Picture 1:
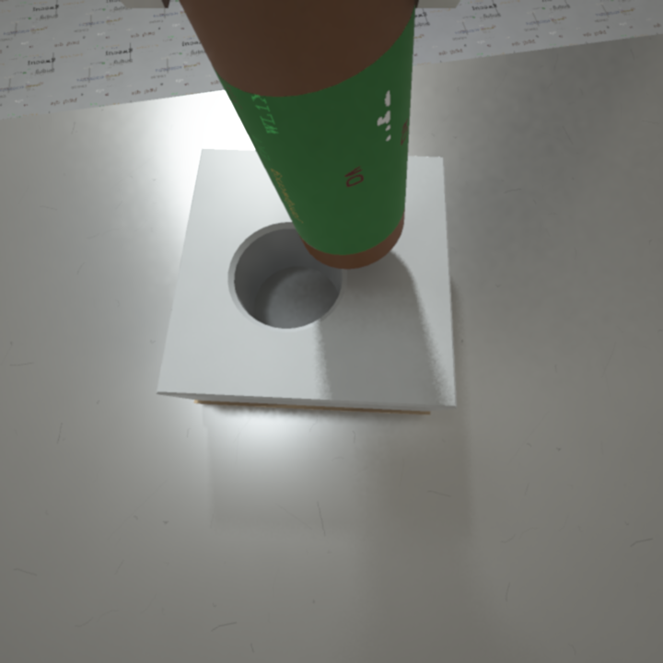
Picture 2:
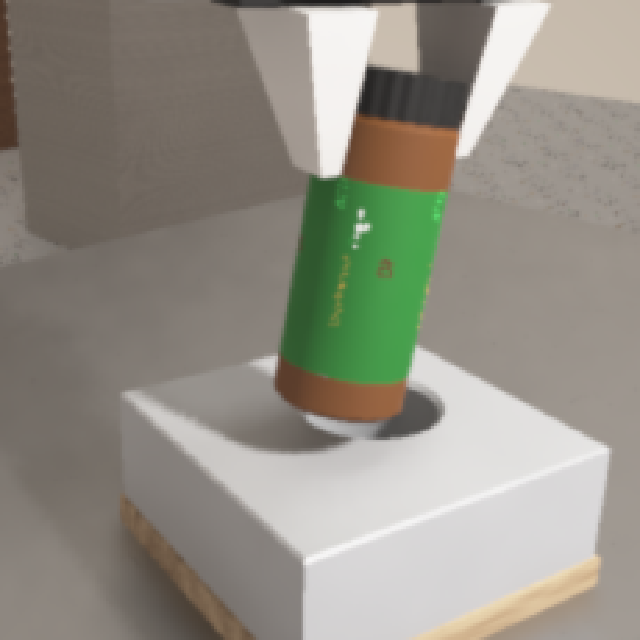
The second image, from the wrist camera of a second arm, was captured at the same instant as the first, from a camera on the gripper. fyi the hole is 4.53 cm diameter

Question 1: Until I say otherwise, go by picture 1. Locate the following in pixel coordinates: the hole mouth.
(287, 274)
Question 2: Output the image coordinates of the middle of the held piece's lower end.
(351, 224)
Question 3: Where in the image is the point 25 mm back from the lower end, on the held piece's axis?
(341, 177)
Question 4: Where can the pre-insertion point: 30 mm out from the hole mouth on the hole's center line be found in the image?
(275, 234)
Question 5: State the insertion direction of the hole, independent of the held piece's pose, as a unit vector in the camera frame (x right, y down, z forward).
[0.00, 0.26, 0.97]
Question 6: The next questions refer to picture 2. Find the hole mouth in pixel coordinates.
(370, 403)
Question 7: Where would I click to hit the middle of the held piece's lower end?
(336, 399)
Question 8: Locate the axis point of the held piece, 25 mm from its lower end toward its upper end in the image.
(352, 321)
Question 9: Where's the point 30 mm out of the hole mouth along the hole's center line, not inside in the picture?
(374, 319)
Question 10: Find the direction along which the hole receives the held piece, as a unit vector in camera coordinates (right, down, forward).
[-0.02, 0.92, 0.39]
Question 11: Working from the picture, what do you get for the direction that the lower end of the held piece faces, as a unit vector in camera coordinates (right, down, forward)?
[-0.17, 0.94, 0.28]
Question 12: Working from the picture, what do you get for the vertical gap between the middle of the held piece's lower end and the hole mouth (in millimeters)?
14.2 mm
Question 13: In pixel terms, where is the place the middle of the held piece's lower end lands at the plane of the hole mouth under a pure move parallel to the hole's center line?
(335, 441)
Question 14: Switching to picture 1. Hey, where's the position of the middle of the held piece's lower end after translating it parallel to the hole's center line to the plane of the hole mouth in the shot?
(349, 243)
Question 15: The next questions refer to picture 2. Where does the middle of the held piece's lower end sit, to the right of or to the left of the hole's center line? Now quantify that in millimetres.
Left, 10.7 mm
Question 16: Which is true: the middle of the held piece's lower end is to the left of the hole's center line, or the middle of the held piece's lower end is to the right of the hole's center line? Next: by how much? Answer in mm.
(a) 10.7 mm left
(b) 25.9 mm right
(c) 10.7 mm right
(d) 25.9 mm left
a
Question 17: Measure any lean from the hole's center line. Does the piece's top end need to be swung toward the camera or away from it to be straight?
The top end needs to be swung toward the camera.
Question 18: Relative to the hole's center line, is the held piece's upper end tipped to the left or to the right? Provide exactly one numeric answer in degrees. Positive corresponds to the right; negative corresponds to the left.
8
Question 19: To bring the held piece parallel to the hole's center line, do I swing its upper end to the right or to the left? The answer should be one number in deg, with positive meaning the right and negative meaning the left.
-8
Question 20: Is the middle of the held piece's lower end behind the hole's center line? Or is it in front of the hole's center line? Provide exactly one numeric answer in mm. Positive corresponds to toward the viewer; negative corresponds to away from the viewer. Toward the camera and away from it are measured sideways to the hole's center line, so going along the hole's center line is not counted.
27.2
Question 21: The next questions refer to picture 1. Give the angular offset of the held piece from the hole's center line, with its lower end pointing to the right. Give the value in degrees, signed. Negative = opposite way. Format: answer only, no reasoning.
10
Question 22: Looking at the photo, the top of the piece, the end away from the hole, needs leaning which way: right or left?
right
